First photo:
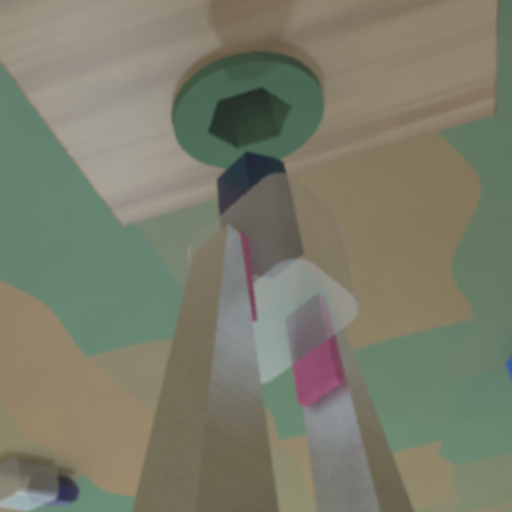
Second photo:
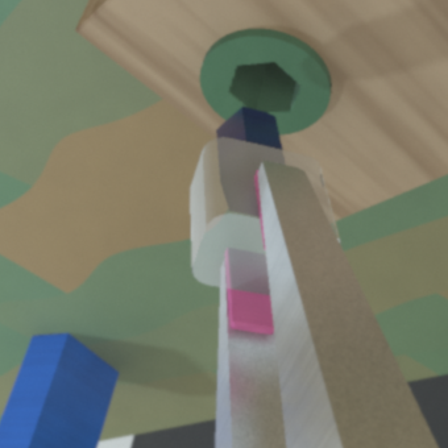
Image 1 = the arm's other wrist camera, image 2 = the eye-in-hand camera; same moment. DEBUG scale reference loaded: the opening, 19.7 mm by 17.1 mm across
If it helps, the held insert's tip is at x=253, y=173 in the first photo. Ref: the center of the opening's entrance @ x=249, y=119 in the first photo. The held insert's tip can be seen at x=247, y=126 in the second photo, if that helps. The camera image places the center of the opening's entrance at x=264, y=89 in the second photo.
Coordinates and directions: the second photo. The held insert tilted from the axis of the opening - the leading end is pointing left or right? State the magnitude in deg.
11 deg left
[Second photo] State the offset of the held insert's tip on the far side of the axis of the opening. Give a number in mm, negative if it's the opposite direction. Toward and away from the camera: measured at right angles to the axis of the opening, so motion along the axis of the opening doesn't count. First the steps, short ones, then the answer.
The second photo: leading end at x=247, y=126, opening at x=264, y=89
The first photo: leading end at x=253, y=173, opening at x=249, y=119
Let g be the gap along the axis, d the offset away from the second photo's camera, and s the offset to the right in the second photo
s ≈ -2.0 mm
In the second photo it looks 9.7 mm out along the axis: 0.7 g + 0.71 d + 0.01 s = 9.7
In the first photo it looks -1.9 mm across the axis (right is positive): 0.65 d + 0.76 s = -1.9
Solving: g = 14.5 mm, d = -0.6 mm
Answer: -0.6
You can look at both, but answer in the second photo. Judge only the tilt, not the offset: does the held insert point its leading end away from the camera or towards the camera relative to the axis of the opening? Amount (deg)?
17 deg away
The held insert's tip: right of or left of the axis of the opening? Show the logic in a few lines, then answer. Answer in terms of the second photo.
Leading end at x=247, y=126, opening at x=264, y=89
Gap along the axis ≈ 14.5 mm
Pushed straight in, it lands at x=257, y=85
Its miss has a component of 7.5 px left
Scale that way ≈ 3.83 px/mm
Offset = 7.5 / 3.83 = 2.0 mm
Answer: Left
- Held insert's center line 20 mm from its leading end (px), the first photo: x=260, y=227
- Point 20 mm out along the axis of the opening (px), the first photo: x=266, y=190
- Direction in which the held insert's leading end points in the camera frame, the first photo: [-0.09, -0.66, 0.74]
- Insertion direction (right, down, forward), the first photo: [-0.19, -0.87, 0.46]
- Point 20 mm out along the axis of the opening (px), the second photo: x=251, y=146
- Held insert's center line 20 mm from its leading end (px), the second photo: x=254, y=173
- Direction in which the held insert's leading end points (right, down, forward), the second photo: [-0.09, -0.66, 0.74]
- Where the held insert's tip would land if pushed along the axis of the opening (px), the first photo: x=241, y=123
